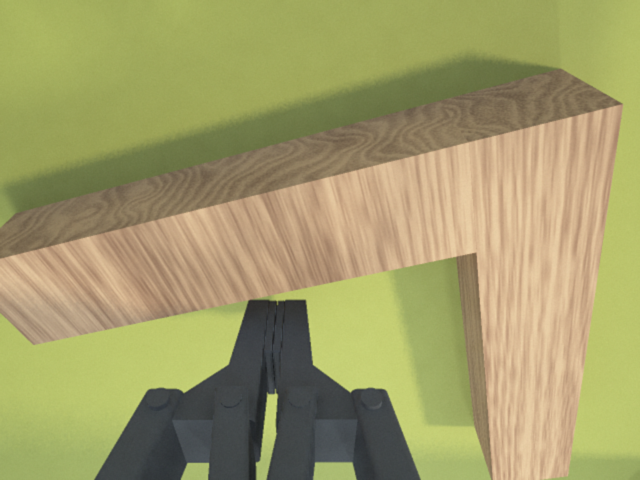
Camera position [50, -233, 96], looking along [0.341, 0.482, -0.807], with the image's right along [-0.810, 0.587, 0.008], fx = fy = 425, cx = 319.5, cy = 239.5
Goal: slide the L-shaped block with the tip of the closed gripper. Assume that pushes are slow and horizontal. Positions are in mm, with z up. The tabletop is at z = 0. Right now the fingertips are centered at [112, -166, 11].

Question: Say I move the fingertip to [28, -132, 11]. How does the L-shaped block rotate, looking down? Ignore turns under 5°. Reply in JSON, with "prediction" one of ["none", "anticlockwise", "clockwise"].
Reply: {"prediction": "none"}
